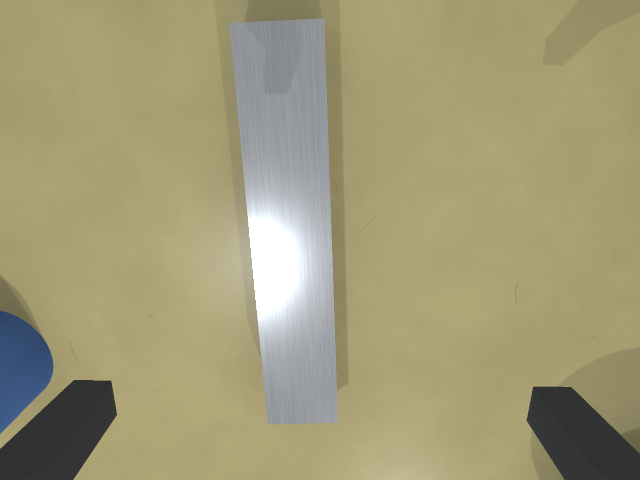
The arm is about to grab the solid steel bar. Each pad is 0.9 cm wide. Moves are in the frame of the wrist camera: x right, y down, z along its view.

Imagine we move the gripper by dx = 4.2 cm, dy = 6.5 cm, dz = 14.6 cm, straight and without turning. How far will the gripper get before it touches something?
All the way

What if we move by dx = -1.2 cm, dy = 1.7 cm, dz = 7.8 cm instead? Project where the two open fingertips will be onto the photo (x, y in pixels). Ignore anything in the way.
(181, 366) and (402, 369)

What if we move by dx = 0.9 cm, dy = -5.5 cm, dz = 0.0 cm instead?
(154, 144) and (570, 148)
